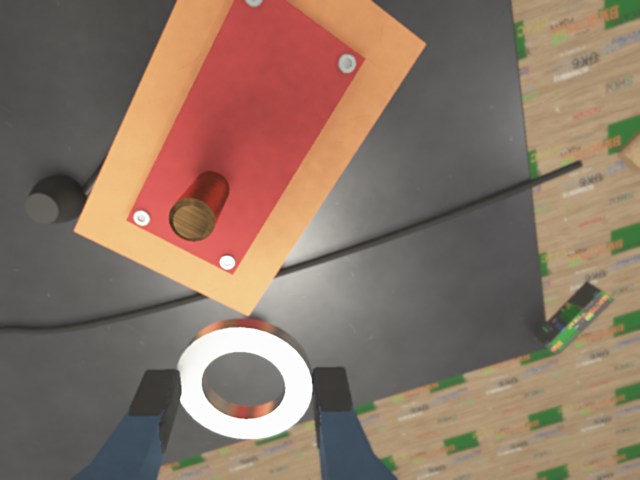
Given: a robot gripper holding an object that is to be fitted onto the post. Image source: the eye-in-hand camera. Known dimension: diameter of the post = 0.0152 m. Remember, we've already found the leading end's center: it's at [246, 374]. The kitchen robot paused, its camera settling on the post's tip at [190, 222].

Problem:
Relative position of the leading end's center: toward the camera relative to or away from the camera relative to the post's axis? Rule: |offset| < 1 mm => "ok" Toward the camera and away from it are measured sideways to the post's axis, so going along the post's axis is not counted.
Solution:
Away

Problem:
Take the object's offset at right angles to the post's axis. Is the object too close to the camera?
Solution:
No.

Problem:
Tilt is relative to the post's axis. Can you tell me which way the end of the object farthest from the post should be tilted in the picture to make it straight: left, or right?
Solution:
Right

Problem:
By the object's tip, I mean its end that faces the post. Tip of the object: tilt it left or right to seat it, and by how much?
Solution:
Left by 5°
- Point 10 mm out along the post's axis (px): [184, 232]
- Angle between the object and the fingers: 6 degrees
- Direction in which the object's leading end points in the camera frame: [0.02, -0.38, 0.93]

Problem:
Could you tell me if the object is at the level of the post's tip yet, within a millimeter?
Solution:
No
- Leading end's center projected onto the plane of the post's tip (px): [253, 317]
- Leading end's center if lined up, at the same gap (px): [166, 261]
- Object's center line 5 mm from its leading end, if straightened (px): [245, 386]
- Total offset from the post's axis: 41.1 mm
